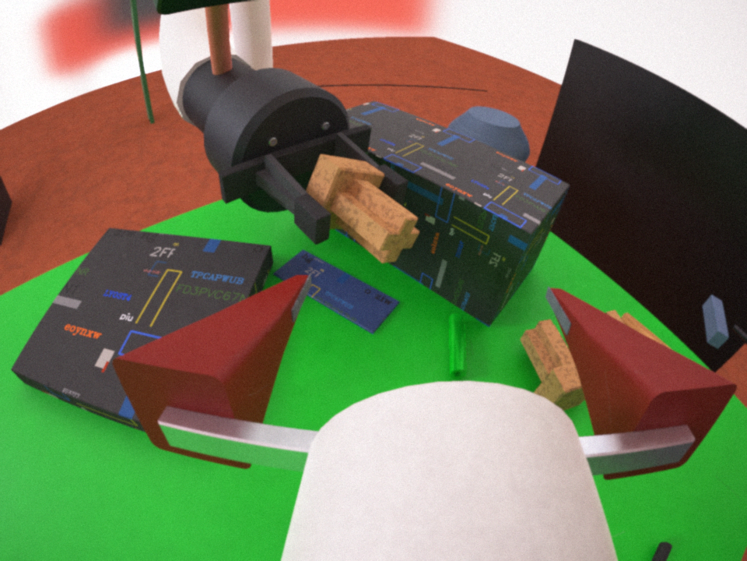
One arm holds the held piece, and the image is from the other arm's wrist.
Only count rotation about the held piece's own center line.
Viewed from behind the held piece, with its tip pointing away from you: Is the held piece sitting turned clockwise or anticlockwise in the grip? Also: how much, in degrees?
Anticlockwise, 24°

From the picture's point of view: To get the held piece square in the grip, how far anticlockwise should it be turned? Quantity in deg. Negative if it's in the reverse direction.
24

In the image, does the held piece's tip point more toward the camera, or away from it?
Toward
